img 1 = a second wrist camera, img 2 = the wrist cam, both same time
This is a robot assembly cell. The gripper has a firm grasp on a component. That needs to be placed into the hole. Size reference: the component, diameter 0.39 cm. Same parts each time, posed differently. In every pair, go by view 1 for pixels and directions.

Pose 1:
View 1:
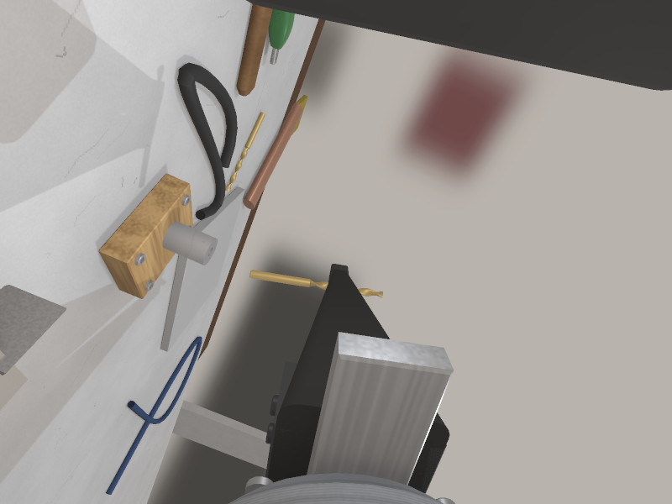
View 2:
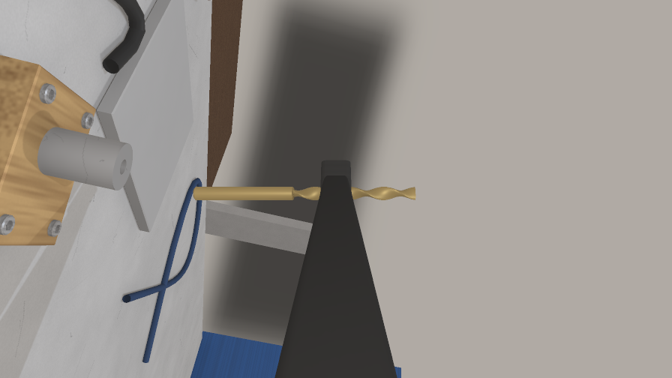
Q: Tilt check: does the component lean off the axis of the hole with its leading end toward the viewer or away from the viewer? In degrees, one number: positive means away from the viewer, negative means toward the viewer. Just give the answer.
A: 3
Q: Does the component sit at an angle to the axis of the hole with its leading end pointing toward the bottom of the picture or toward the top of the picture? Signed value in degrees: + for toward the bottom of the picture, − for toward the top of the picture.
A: 14
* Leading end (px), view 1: [250, 273]
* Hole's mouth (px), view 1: [210, 251]
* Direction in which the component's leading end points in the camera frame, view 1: [-0.98, -0.16, -0.07]
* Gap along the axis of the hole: 21.4 mm

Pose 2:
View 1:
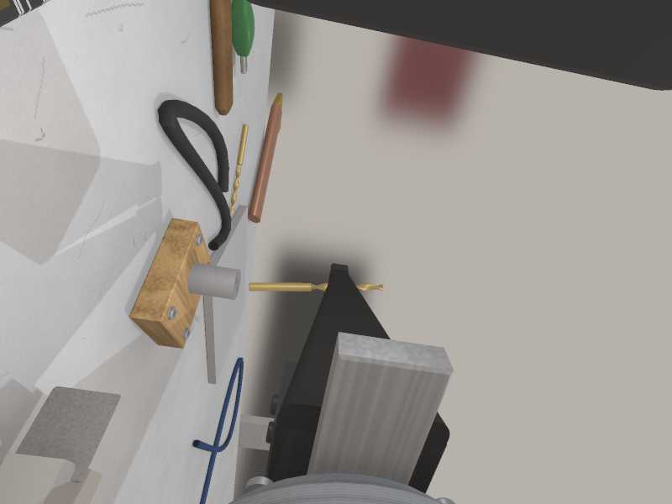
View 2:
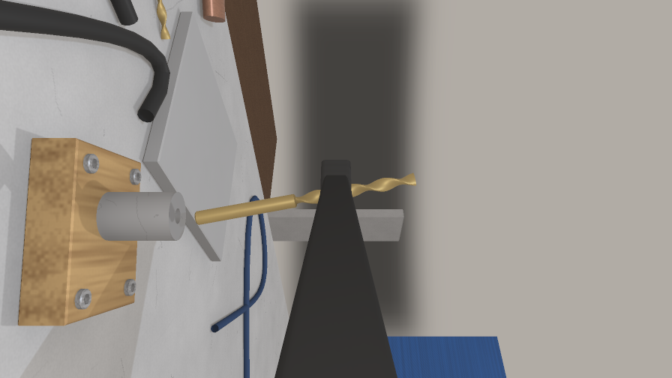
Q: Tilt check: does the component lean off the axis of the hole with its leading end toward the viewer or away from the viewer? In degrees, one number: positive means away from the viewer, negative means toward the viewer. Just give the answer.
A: -6
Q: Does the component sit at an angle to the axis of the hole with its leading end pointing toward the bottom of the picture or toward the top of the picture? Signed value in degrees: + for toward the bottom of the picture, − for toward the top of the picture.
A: 9
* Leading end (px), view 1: [249, 286]
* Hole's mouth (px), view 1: [237, 284]
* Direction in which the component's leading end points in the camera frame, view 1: [-0.98, -0.02, -0.19]
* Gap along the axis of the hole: 5.7 mm

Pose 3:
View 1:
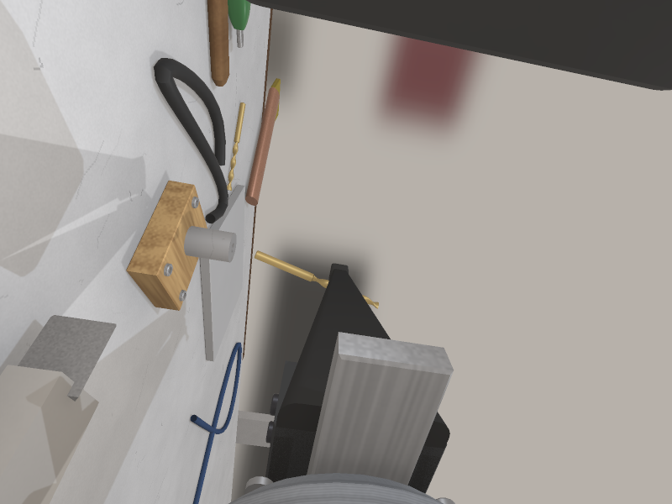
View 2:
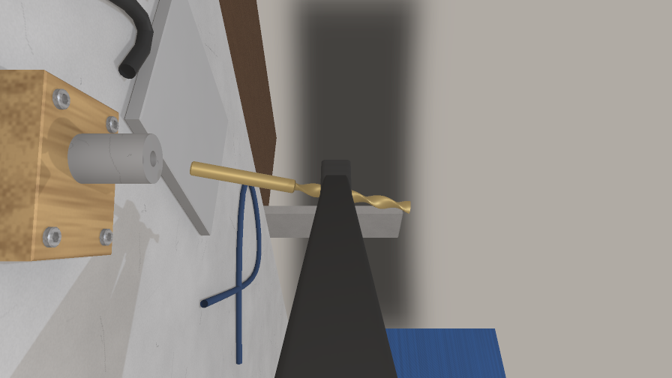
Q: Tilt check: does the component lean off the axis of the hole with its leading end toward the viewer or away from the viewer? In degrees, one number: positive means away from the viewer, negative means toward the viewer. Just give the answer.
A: -7
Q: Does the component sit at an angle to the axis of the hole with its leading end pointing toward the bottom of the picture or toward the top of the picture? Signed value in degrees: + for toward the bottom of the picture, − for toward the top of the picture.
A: -14
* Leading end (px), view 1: [255, 254]
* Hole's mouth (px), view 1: [232, 247]
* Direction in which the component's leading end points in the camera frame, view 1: [-0.90, -0.40, -0.18]
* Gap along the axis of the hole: 11.4 mm

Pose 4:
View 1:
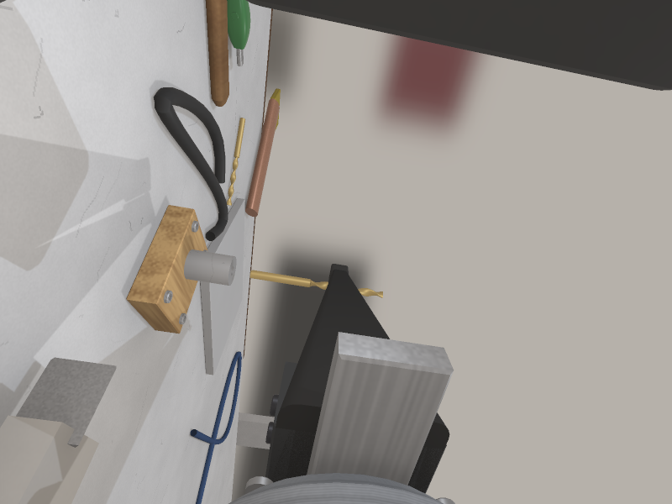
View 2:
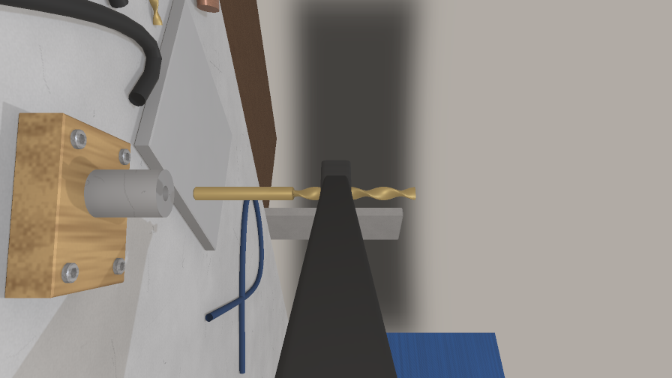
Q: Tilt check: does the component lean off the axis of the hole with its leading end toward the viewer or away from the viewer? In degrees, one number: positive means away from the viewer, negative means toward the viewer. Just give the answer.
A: 0
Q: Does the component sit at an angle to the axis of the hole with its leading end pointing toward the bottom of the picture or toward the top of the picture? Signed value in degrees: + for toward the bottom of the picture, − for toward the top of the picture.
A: 0
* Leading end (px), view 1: [250, 273]
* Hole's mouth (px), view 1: [232, 271]
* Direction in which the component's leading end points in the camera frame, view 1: [-0.98, -0.16, -0.07]
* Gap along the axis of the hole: 8.3 mm
